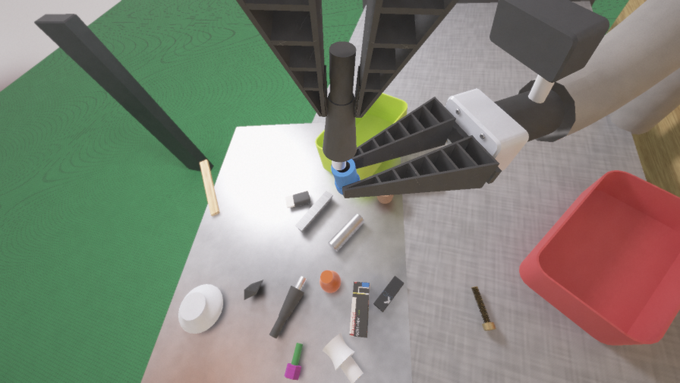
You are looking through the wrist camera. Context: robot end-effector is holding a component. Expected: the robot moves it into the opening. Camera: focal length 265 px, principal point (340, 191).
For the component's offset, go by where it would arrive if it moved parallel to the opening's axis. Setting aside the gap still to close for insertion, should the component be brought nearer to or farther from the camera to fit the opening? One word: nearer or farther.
farther
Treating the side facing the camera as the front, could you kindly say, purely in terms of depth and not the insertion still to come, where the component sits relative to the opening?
In front of it
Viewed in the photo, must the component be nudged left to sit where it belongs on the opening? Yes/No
No
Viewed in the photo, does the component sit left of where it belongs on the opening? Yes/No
Yes
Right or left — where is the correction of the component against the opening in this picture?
Right
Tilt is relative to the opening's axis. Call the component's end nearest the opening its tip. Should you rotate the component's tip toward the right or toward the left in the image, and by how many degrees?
Toward the right, 11.3°
